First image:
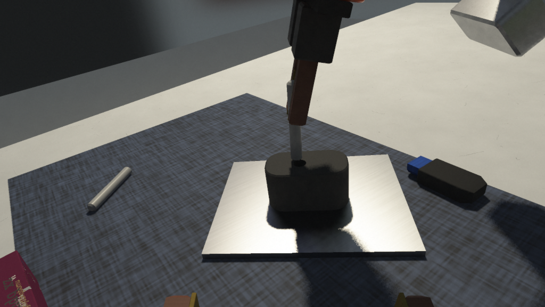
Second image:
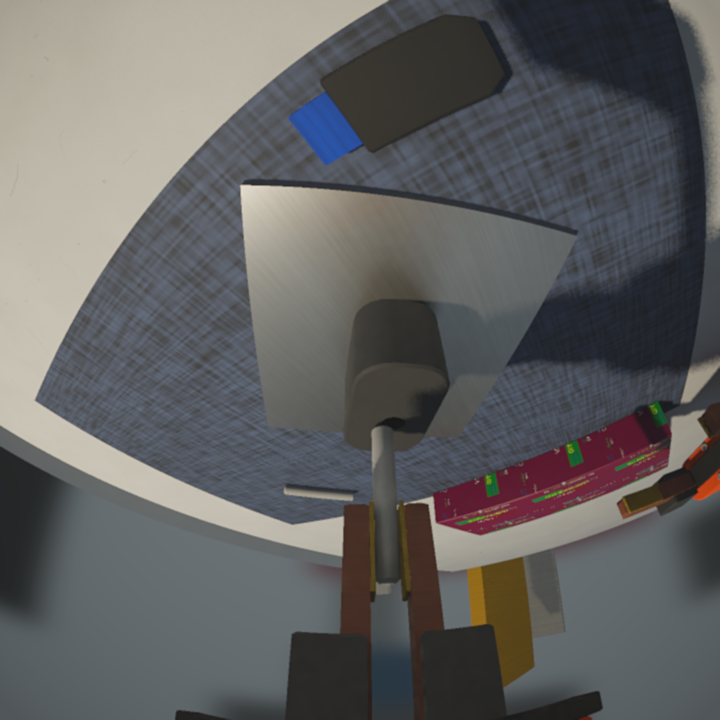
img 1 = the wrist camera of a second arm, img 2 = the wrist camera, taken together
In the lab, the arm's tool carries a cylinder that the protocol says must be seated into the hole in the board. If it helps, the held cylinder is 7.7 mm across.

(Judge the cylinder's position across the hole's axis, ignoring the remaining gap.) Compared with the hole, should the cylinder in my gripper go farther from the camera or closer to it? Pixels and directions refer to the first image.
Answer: It should go closer to the camera.
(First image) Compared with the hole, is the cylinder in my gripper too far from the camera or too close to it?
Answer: It's too far from the camera.
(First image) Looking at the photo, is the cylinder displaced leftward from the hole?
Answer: Yes
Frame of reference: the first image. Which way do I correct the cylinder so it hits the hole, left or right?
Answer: right
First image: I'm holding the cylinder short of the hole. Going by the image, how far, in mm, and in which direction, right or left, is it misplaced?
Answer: 1.8 mm, left
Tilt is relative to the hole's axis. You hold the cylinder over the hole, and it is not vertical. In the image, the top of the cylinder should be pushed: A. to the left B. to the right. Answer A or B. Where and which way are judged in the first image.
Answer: A
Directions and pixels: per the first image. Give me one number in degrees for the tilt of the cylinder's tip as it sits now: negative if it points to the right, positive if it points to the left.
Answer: +2.1°
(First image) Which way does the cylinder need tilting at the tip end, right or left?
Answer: Right
